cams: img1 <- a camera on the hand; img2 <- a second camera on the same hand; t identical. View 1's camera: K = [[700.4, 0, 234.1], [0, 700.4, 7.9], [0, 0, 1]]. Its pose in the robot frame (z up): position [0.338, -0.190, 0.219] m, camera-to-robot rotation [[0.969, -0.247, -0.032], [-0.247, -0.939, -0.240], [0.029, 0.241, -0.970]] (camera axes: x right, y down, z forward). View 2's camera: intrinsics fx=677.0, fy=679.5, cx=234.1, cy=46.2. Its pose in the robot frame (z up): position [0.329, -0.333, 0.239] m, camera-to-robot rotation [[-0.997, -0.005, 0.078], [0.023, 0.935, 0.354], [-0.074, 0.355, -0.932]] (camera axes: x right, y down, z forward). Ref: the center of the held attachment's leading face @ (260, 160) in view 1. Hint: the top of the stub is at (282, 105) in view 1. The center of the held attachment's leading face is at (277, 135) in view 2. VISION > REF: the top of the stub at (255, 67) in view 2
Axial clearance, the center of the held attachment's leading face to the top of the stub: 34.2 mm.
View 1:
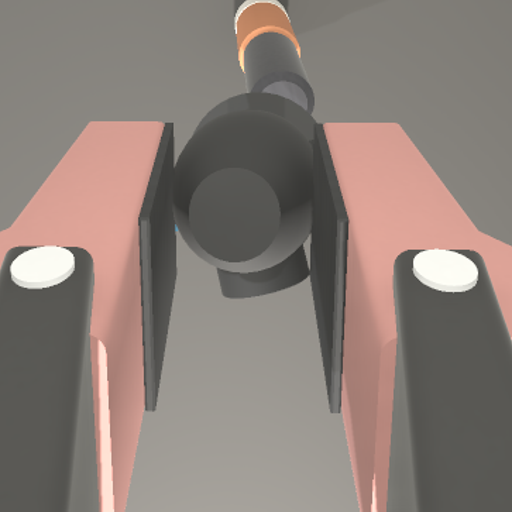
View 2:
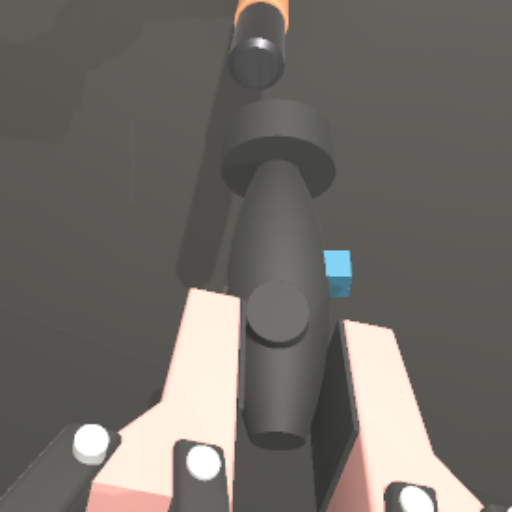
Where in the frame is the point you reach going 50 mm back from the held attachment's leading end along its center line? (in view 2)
(277, 338)
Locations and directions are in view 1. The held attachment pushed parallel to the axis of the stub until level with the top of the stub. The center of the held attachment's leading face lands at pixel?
(251, 97)
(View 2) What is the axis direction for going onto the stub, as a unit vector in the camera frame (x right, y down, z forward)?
[0.07, -0.36, 0.93]
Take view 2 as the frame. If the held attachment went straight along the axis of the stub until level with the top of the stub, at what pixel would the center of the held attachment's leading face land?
(279, 79)
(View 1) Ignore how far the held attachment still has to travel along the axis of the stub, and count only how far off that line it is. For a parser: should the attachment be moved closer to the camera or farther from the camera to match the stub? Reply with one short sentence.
It should be moved farther from the camera.
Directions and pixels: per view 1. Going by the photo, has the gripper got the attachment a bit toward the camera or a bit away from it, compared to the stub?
A bit toward the camera, 3 mm.
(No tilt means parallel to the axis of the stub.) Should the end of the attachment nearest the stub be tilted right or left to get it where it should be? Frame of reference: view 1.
left
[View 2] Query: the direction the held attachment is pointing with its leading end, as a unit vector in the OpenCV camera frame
[0.05, -0.68, 0.73]
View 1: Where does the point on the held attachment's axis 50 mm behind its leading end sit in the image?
(245, 192)
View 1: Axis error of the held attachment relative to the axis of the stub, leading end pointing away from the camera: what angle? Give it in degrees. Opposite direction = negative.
22.2
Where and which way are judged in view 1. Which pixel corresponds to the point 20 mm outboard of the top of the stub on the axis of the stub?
(291, 139)
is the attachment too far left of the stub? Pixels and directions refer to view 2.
no
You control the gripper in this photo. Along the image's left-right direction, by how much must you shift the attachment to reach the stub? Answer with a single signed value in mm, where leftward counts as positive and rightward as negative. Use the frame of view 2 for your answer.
+7 mm
